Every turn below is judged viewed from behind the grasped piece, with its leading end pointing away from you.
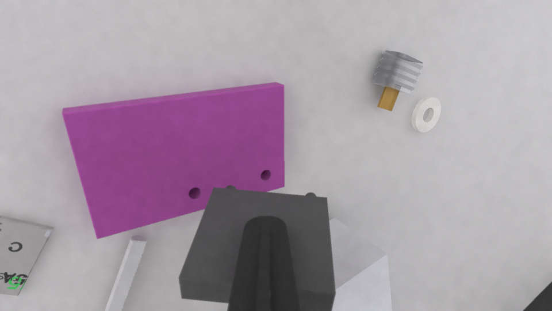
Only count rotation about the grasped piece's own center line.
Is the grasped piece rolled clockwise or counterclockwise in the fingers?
Clockwise
